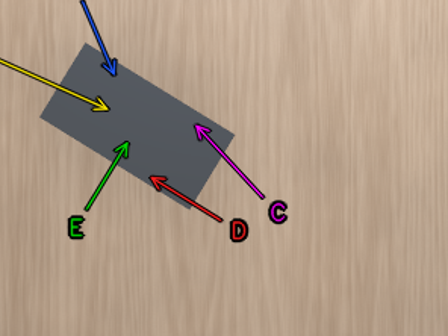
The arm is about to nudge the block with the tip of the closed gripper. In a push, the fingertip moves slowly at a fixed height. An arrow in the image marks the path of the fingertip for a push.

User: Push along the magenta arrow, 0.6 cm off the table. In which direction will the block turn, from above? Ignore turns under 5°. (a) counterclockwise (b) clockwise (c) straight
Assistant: a
